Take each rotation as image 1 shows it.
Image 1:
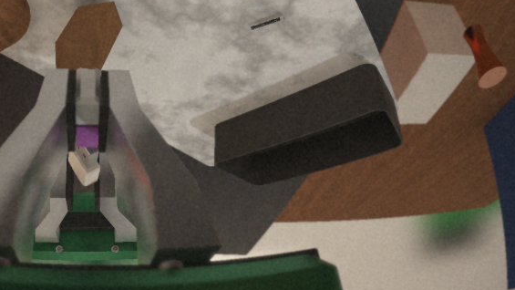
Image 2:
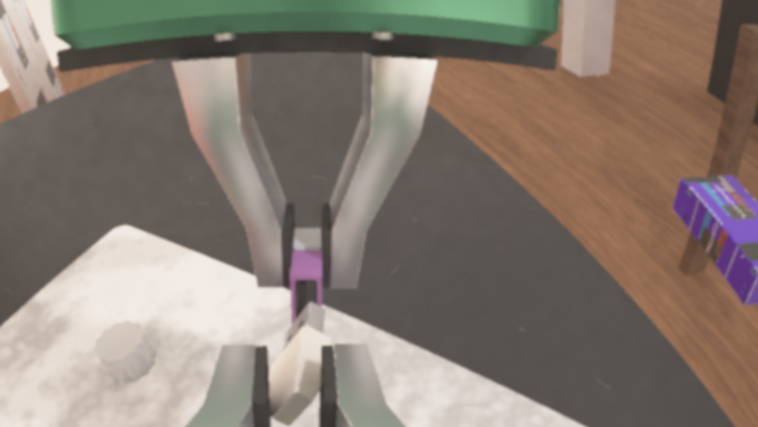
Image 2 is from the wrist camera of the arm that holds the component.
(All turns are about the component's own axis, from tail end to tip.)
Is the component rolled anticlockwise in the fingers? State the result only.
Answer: Yes
